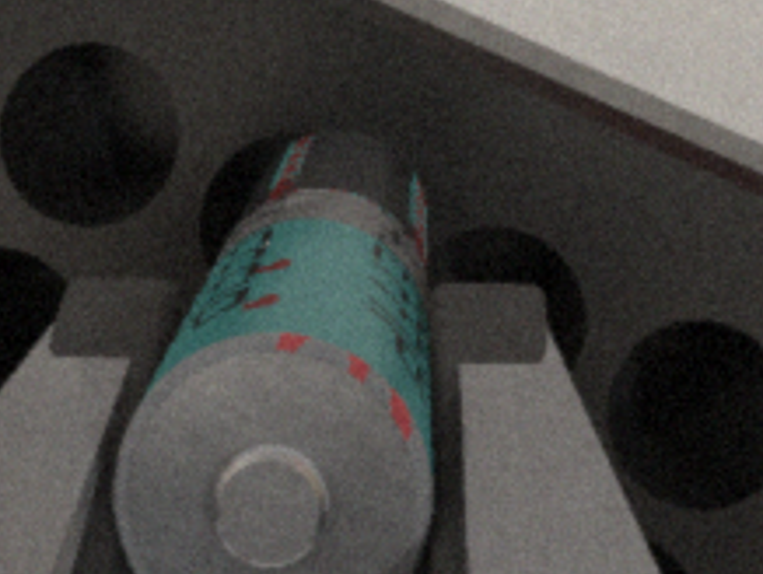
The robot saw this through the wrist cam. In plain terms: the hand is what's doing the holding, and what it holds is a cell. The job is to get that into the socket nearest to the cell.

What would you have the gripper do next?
Move the cell 5 mm left and 3 mm toward the bottom of the picture. Then slide it straight in.

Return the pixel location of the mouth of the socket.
(290, 226)

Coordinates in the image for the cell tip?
(339, 218)

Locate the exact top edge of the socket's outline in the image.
(290, 133)

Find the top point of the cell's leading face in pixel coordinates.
(339, 129)

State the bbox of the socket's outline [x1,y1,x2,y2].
[198, 133, 381, 320]

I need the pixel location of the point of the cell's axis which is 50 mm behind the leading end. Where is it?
(271, 498)

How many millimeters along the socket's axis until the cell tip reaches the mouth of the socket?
Hard to tell from nearly end-on: roughly 0 to 13 mm. A look from the side would settle it.

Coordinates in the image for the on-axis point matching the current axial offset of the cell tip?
(279, 253)

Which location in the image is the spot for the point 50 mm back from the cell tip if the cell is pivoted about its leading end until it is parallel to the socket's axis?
(275, 469)

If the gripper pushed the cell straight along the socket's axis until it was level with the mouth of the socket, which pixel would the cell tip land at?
(345, 194)
